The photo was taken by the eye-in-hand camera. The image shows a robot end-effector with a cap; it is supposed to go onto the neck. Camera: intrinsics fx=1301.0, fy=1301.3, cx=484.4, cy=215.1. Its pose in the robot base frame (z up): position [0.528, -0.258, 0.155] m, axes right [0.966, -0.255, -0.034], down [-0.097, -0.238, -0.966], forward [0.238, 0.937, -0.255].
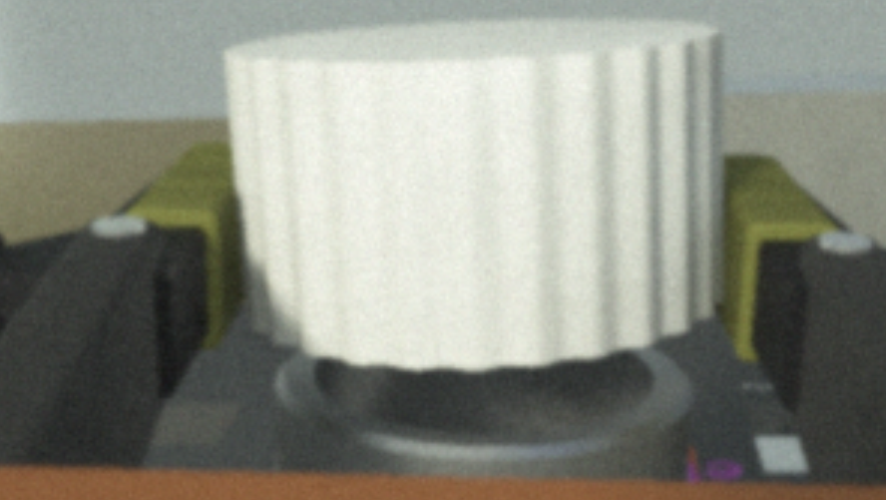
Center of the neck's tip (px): [484, 370]
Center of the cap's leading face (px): [484, 292]
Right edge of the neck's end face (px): [682, 375]
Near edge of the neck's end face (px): [482, 446]
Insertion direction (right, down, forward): [-0.02, 0.98, 0.21]
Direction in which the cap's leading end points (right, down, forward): [0.04, 0.98, 0.21]
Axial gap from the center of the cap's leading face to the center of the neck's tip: 8.3 mm
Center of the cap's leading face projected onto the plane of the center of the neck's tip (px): [483, 364]
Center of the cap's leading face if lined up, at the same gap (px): [486, 296]
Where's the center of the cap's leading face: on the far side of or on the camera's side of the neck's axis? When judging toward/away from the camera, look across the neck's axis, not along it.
Far side
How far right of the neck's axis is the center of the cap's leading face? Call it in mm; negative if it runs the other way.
-0.2
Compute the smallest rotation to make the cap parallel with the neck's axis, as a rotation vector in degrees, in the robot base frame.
[1, 4, 0]
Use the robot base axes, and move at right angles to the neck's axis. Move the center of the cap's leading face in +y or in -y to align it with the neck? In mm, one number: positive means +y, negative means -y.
-1.8
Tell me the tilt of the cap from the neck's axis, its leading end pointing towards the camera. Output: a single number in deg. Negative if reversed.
0
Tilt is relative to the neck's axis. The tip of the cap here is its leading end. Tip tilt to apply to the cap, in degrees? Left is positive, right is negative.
+4°
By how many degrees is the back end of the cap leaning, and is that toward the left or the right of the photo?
4°, toward the left.
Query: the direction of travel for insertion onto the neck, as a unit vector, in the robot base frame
[-0.07, -0.03, -1.00]
